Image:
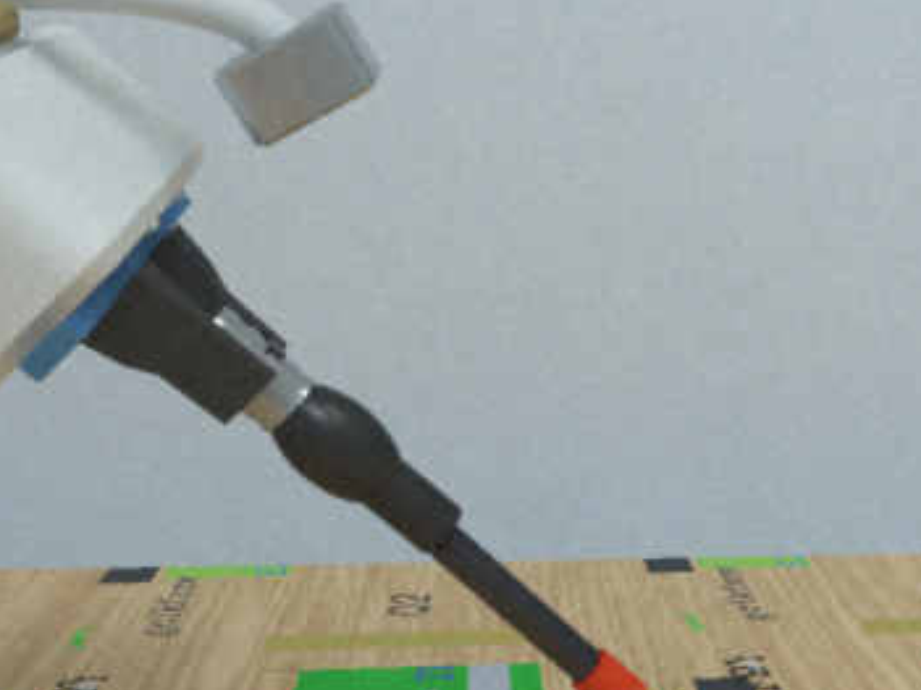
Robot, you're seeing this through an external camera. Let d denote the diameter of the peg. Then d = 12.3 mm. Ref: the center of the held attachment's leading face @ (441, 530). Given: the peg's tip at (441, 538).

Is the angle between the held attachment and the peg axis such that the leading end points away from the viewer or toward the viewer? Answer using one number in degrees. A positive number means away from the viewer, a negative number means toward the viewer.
4.8
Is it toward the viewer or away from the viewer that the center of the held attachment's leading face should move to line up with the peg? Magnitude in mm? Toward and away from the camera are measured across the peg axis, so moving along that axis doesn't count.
Unclear from this view: probably between 5 mm toward and 10 mm away. I'd look again from closer, or from another side.
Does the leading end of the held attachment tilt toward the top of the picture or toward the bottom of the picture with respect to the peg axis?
Up
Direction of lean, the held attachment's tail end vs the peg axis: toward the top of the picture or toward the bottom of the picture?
Down
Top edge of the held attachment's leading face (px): (461, 507)
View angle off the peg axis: 76.5°
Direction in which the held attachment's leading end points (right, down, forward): [0.66, 0.66, 0.35]
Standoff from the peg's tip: 2 mm
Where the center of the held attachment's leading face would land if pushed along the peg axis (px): (447, 535)
